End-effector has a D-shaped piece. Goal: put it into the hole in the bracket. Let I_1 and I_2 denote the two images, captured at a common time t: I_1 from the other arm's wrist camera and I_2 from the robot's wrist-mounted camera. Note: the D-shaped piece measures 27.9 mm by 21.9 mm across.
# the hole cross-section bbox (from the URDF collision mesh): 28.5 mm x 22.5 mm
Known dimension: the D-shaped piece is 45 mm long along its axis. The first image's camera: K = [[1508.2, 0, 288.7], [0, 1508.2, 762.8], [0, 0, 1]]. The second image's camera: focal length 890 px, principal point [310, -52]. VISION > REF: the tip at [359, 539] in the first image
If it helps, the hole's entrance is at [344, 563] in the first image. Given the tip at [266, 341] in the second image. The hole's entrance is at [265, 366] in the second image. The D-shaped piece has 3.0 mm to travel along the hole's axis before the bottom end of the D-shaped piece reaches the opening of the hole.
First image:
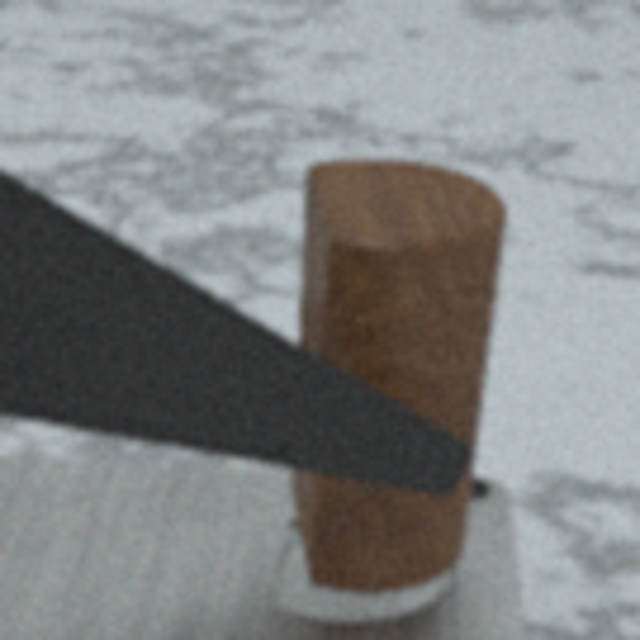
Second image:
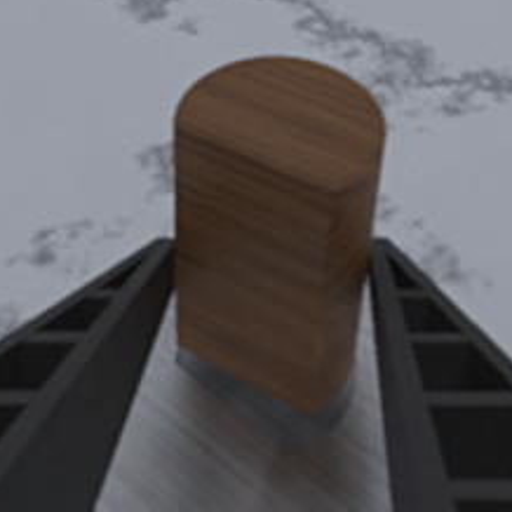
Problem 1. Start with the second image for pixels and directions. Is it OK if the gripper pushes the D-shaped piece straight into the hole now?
No. Tilt the D-shaped piece's tail end 3° left, pivoting on its tip. Roll it 10° clockwise, as seen from its tail end. Shift the D-shaped piece 2.2 mm toward the camera. Then guide it straight in.
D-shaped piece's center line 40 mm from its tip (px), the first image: [382, 240]
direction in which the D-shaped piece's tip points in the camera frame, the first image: [-0.04, 0.77, 0.64]
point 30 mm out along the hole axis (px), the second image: [263, 228]
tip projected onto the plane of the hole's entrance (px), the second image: [266, 353]
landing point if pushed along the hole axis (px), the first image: [358, 559]
